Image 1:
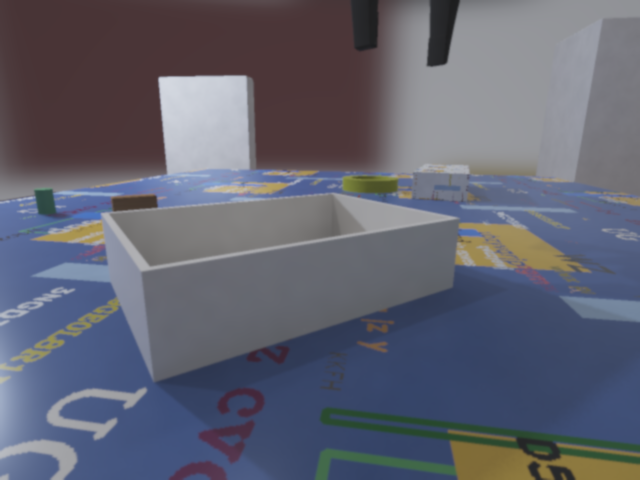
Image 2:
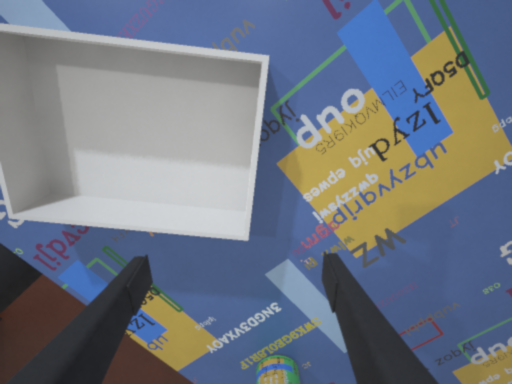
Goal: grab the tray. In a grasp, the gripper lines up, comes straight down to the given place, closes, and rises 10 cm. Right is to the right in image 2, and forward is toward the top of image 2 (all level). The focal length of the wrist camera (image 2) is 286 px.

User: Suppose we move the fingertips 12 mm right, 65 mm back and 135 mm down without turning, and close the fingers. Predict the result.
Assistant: The fingers miss it, and close on air.
